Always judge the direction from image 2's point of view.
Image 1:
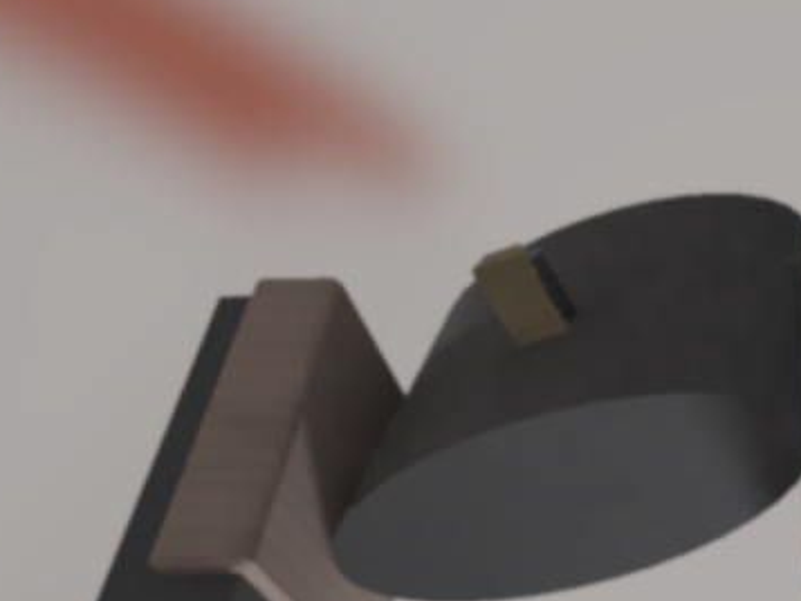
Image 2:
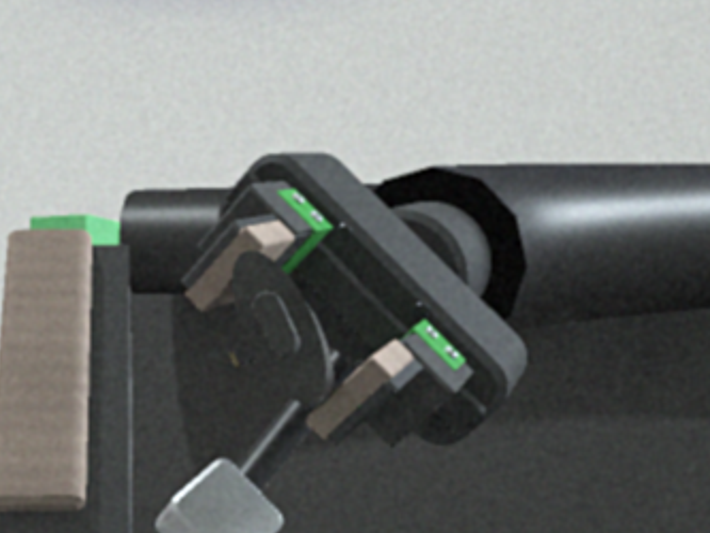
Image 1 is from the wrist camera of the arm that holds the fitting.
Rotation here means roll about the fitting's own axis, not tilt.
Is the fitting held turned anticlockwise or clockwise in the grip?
clockwise

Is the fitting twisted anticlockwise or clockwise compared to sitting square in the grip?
clockwise

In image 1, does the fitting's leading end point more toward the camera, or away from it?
away
